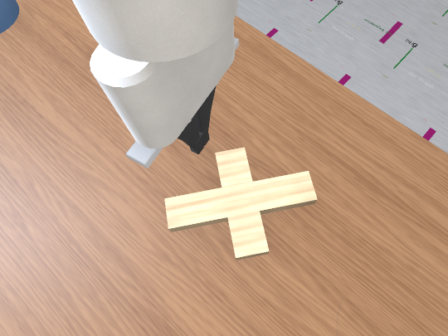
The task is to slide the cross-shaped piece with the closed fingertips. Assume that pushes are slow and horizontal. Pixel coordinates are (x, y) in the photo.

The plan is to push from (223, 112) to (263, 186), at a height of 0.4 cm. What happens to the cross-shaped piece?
It slides, and turns clockwise by about 30° (seen from above).
